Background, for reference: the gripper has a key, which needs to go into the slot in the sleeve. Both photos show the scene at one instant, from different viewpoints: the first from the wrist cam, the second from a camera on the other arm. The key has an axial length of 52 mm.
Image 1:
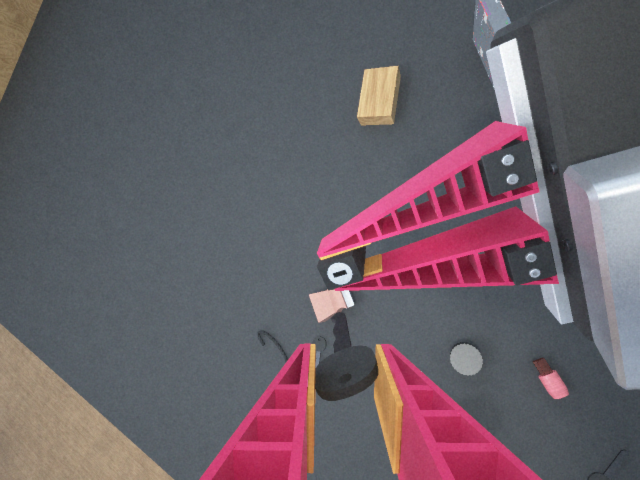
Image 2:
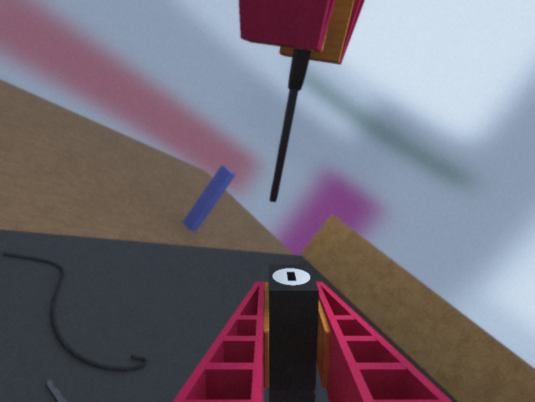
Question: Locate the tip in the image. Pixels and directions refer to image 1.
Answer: (337, 314)
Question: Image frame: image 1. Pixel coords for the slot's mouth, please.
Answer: (339, 273)
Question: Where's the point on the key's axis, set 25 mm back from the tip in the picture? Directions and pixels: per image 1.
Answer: (341, 343)
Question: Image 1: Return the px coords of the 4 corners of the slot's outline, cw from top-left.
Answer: (332, 273), (345, 269), (347, 274), (334, 277)
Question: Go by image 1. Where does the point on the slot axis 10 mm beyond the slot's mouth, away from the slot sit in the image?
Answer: (337, 284)
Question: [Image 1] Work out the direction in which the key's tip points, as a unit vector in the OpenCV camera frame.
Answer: [0.00, -0.17, 0.99]
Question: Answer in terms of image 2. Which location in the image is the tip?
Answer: (272, 200)
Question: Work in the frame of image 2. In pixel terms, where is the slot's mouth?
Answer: (291, 276)
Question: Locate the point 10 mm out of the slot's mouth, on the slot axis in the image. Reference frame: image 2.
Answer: (291, 246)
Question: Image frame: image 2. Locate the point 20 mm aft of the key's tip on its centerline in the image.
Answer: (284, 136)
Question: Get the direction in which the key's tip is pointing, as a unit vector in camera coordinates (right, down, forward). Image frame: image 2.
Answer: [-0.16, 0.90, 0.41]
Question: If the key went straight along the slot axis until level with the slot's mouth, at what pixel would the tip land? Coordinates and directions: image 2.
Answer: (272, 275)
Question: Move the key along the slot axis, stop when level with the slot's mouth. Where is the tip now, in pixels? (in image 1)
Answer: (343, 284)
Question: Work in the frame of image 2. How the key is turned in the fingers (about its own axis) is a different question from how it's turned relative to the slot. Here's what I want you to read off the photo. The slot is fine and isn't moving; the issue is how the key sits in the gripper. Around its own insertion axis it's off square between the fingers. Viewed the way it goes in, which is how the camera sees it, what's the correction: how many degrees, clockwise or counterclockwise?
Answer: 22.8 degrees clockwise
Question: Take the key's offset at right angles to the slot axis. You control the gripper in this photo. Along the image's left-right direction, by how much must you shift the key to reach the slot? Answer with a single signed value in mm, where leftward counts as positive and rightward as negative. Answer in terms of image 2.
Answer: -6.2 mm
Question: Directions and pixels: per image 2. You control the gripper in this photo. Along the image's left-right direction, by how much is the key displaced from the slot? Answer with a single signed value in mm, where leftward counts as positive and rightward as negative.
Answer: +6.2 mm
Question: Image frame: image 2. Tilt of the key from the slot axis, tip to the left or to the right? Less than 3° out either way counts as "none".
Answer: left
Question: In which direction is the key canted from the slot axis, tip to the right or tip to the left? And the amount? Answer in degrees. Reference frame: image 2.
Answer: 10.2° left
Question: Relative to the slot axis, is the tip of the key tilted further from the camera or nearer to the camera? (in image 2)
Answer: further
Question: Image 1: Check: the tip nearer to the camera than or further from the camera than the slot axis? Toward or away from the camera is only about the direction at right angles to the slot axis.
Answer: further
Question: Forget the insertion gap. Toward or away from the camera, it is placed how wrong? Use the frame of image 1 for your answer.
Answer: Too far away from the camera
